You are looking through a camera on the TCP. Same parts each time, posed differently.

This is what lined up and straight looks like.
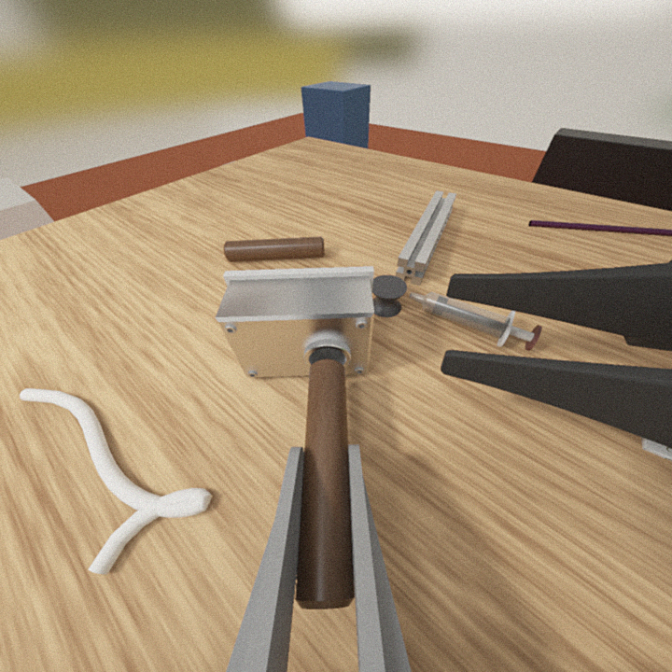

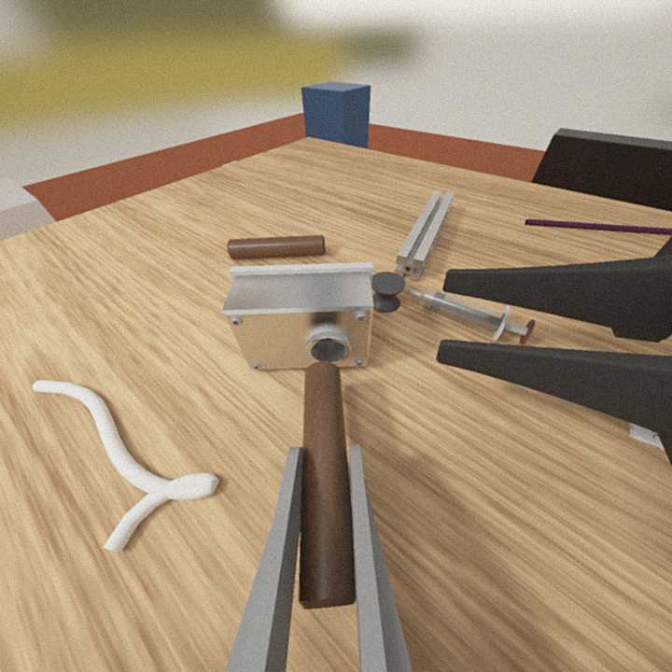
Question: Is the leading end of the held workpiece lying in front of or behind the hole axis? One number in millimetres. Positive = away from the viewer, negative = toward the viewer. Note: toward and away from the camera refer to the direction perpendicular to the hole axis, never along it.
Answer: 0
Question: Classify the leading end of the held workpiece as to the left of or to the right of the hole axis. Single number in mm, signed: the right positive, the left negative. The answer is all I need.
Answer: -3
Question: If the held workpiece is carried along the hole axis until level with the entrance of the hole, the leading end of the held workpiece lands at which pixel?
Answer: [322, 352]
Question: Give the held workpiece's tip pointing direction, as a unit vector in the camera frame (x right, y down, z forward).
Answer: [-0.07, -0.72, 0.69]

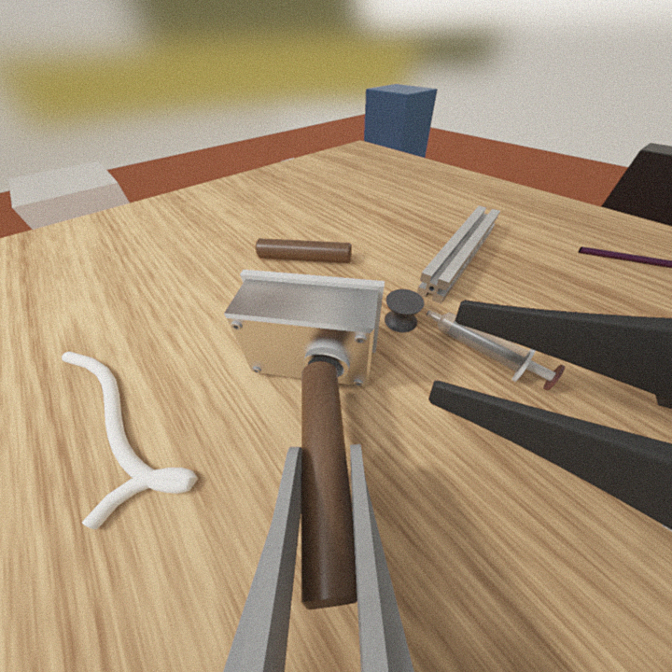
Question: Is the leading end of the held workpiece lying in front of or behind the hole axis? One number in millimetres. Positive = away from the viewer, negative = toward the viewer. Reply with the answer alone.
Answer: -1
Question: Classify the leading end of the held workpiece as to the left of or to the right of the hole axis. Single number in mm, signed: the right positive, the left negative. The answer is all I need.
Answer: -3
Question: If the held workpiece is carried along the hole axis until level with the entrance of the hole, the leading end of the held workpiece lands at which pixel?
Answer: [320, 365]
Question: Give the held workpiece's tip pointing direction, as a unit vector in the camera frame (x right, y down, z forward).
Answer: [-0.10, -0.72, 0.69]

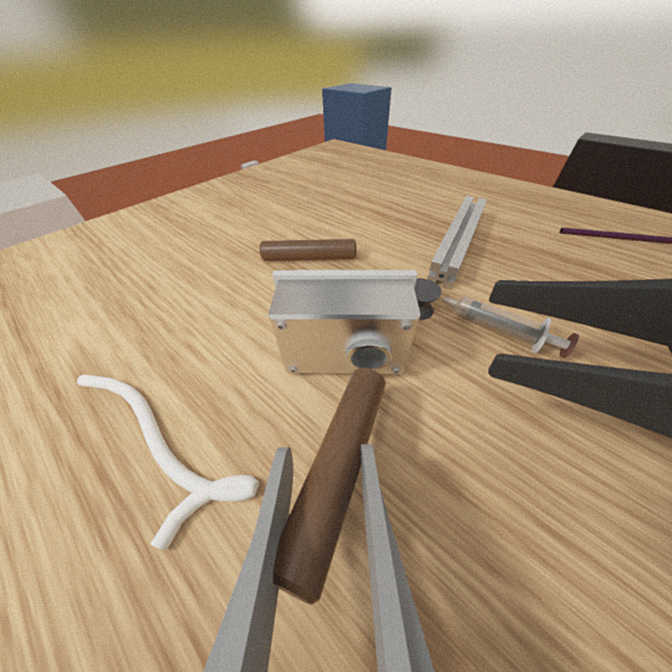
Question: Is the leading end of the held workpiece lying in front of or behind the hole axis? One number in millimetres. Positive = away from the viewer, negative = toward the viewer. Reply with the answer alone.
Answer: 2
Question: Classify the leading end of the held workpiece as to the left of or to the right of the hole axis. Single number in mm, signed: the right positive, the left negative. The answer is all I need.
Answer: 0
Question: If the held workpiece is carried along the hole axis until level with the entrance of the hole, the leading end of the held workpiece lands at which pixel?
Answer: [368, 361]
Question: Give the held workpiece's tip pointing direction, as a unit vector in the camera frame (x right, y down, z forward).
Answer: [0.34, -0.61, 0.71]
